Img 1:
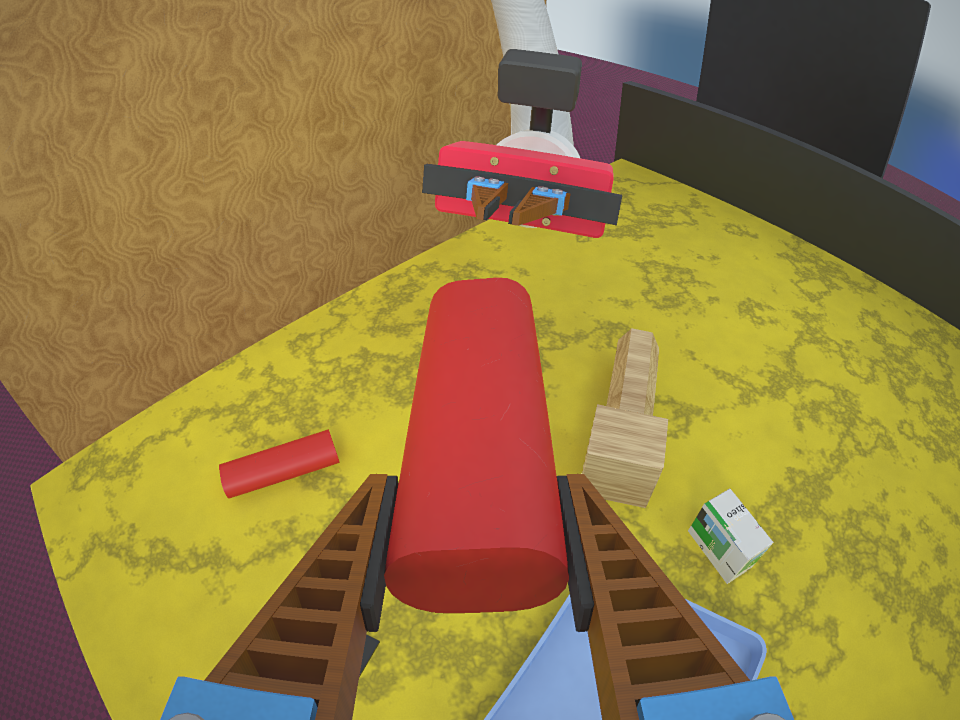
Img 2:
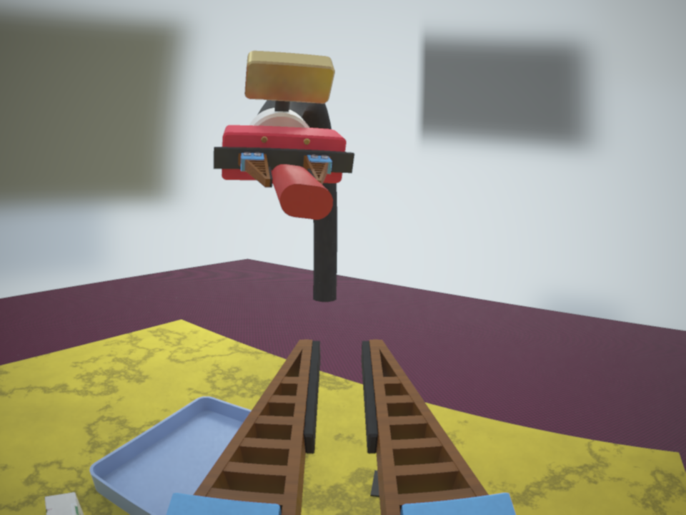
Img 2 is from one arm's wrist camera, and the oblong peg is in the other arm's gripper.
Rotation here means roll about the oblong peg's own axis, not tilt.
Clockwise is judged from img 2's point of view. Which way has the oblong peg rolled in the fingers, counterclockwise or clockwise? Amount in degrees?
5 degrees clockwise
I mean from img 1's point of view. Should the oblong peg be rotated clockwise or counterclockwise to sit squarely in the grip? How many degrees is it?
5 degrees clockwise
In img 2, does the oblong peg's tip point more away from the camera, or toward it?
toward
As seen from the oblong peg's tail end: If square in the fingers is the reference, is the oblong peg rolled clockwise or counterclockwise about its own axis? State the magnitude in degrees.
5 degrees counterclockwise
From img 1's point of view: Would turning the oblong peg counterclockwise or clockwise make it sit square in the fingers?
clockwise
